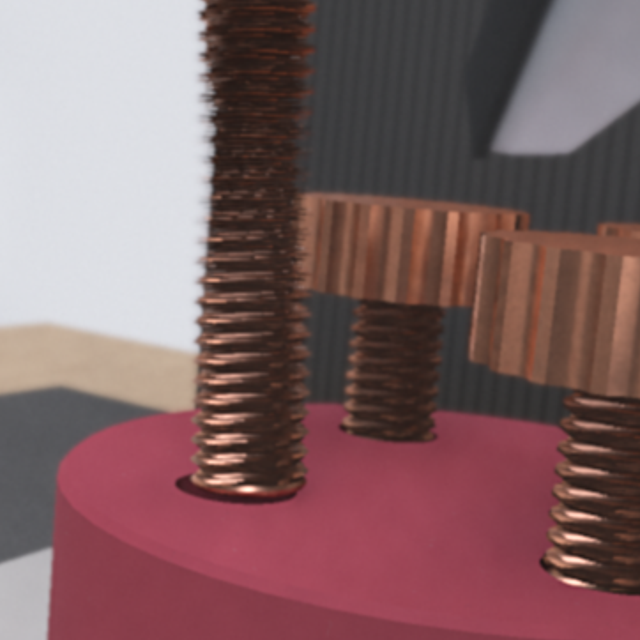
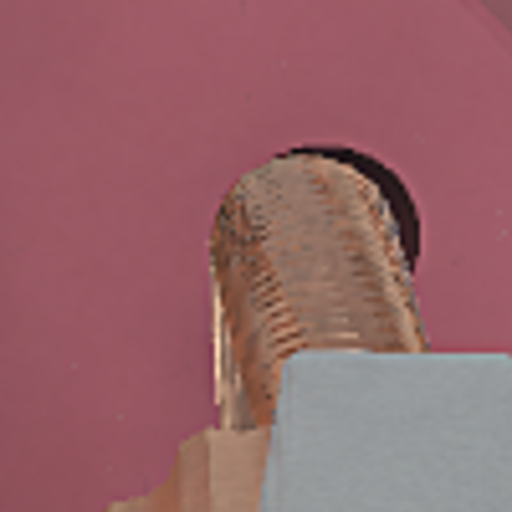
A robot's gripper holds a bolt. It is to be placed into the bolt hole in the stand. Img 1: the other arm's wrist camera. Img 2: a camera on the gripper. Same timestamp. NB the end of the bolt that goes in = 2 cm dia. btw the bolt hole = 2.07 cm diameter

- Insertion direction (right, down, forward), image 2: [-0.01, -0.53, 0.84]
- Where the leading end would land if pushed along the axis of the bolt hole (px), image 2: (301,236)
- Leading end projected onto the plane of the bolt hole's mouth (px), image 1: (248,489)
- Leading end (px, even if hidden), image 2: (301,238)
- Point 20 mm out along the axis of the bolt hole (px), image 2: (321,300)
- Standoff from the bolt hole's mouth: 0.8 mm
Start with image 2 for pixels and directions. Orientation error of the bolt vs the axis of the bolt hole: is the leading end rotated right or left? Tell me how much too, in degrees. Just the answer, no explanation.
4° left
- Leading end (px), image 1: (249,485)
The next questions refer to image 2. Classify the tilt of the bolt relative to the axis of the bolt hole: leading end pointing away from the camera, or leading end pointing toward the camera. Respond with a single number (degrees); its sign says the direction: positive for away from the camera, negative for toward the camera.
0
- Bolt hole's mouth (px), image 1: (236,487)
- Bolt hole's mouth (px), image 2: (323,237)
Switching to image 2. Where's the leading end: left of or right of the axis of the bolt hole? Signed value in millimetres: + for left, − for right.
2.3
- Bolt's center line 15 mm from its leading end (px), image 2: (310,286)
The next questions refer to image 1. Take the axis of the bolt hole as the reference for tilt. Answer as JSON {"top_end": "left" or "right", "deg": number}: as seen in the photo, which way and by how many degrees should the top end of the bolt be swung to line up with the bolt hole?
{"top_end": "right", "deg": 4}
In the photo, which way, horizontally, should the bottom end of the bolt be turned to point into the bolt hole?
Left
